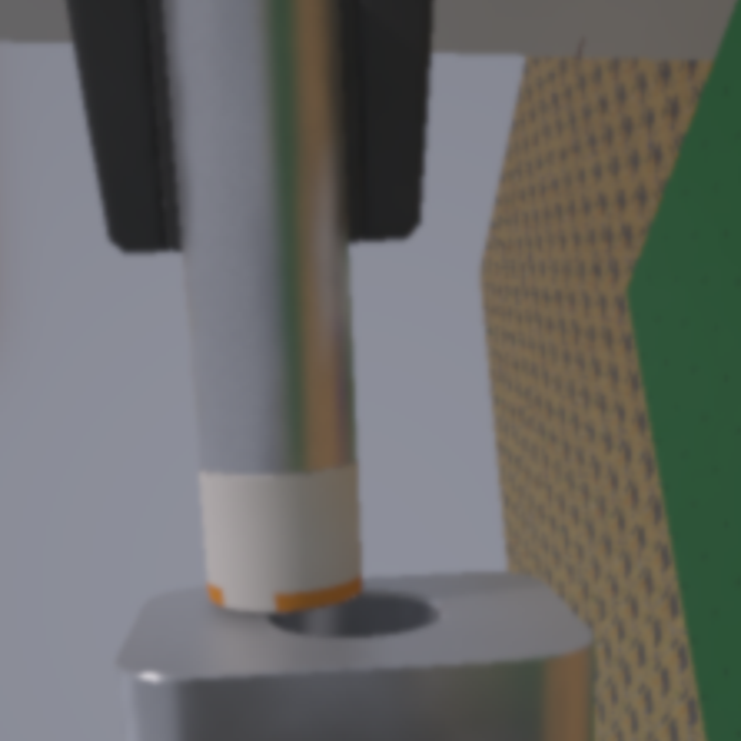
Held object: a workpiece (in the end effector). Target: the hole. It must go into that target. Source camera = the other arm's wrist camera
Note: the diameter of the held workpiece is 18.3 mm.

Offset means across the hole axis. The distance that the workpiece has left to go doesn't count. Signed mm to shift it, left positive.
-8.0 mm
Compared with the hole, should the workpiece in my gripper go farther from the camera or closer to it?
It should go closer to the camera.
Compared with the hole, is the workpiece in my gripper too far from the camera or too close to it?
It's too far from the camera.
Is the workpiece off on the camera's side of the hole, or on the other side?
the other side
